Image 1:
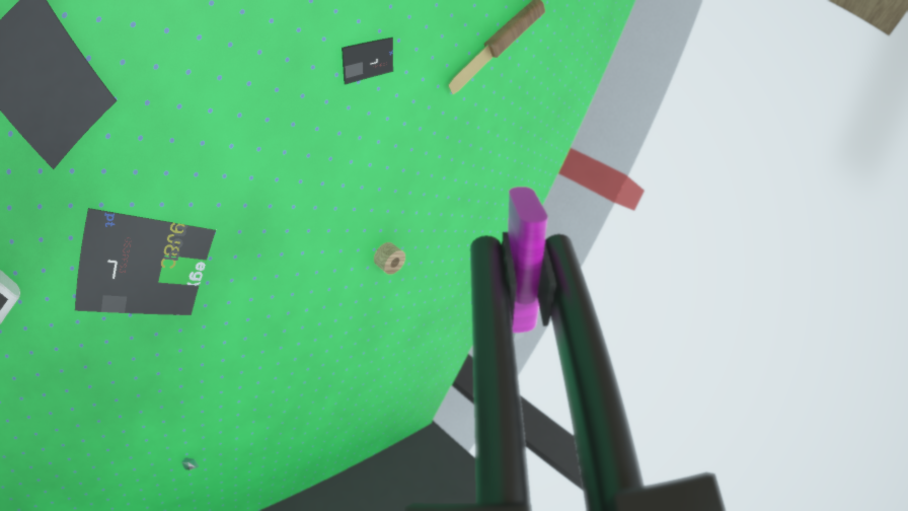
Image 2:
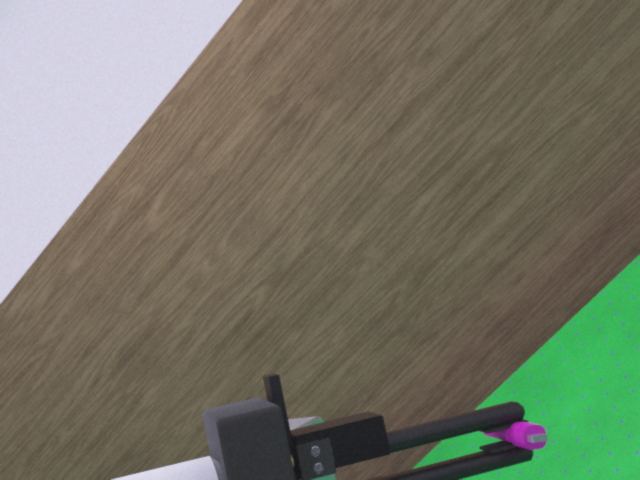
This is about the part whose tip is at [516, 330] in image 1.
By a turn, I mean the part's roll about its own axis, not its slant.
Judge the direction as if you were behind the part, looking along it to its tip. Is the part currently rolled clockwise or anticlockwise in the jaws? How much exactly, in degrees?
Anticlockwise, 6.5°

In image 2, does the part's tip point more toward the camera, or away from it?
Toward
